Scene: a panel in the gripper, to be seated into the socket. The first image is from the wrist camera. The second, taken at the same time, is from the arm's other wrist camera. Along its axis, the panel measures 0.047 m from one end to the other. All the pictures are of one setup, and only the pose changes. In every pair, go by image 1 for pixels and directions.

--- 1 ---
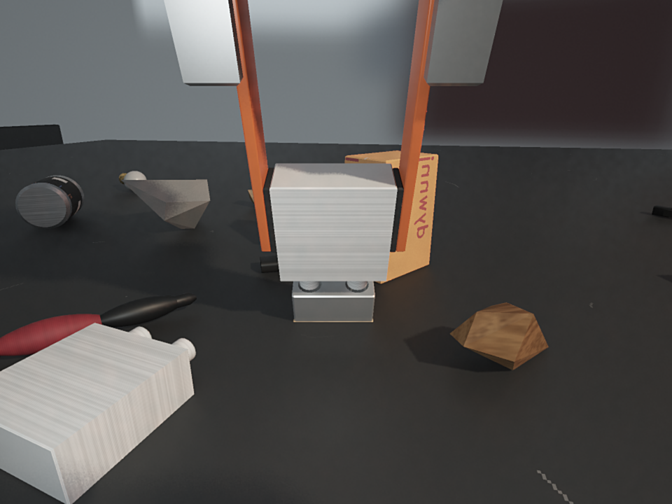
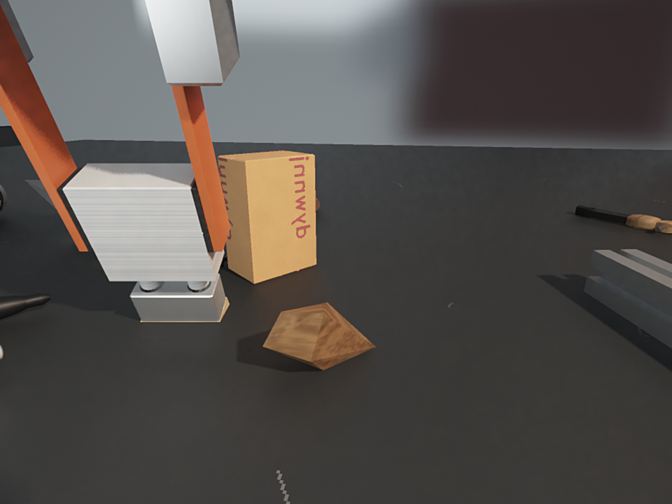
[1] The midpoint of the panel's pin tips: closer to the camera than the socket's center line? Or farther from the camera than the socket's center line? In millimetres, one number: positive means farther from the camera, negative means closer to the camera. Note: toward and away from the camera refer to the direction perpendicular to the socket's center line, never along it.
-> 0.0

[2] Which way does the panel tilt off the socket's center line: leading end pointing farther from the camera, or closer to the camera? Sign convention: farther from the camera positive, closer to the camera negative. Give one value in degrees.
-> 0.0
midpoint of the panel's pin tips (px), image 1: (333, 283)
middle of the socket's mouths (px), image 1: (333, 284)
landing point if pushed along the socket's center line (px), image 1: (333, 284)
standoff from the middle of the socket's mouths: 0.1 mm

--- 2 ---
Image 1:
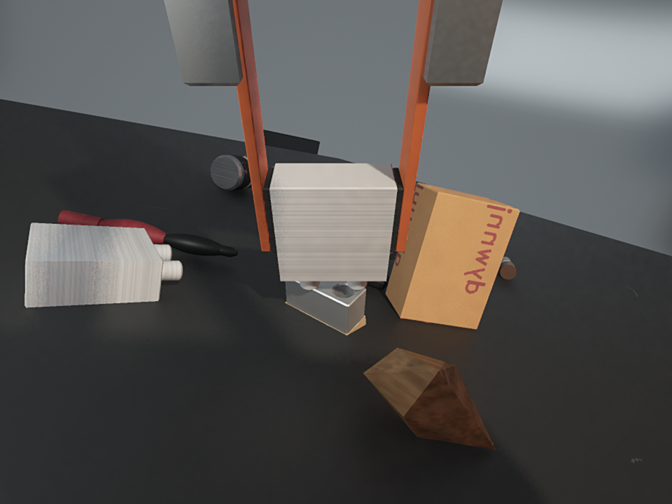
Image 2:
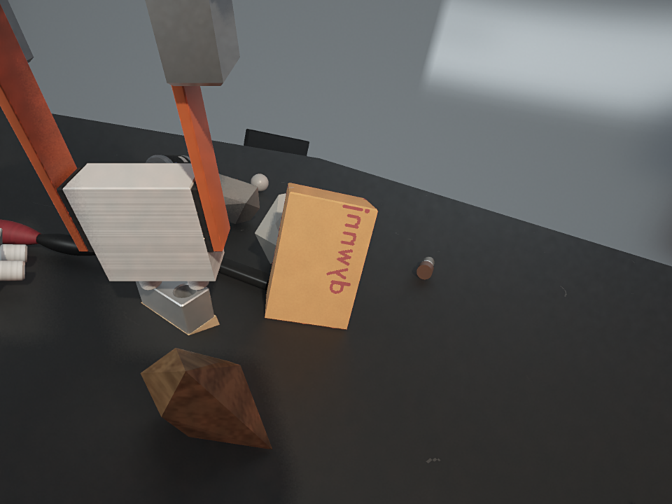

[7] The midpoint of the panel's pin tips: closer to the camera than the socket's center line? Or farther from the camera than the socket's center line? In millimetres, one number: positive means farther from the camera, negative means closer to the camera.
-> -3.2

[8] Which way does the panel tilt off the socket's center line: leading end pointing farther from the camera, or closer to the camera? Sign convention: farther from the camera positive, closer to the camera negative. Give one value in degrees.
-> 6.8
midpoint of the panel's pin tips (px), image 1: (333, 283)
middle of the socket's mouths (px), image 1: (324, 281)
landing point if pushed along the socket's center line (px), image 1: (333, 286)
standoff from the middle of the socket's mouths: 1.4 mm

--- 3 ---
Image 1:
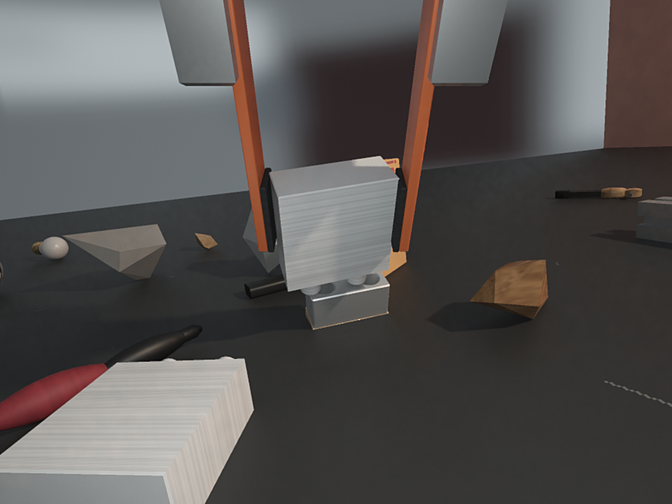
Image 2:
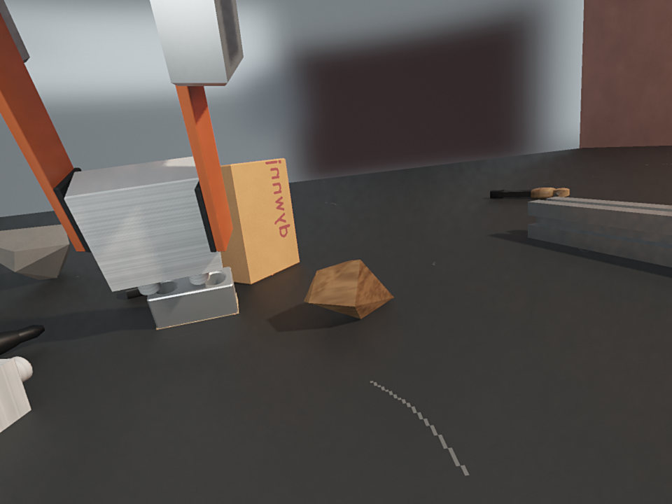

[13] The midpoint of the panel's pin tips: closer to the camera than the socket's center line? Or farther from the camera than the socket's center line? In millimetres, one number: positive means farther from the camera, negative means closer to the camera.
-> -1.7

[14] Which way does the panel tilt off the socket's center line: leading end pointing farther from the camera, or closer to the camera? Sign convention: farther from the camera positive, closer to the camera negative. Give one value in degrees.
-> 6.5
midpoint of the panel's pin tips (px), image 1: (333, 283)
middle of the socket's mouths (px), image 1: (346, 282)
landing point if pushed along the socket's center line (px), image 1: (333, 285)
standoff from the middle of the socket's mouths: 0.7 mm
